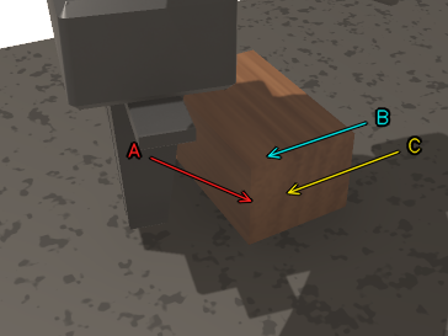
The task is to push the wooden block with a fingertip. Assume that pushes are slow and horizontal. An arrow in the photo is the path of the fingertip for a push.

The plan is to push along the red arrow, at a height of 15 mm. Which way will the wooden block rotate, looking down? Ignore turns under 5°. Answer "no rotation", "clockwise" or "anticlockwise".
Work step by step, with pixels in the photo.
The push goes from (150, 158) to (250, 200).
In the photo, it goes mostly right.
The center of mass is at (251, 138). Projected to the push's height, it's at (250, 150).
The push's line passes below the center of mass.
Pushing right, below the center of mass, turns it counterclockwise.
Answer: anticlockwise
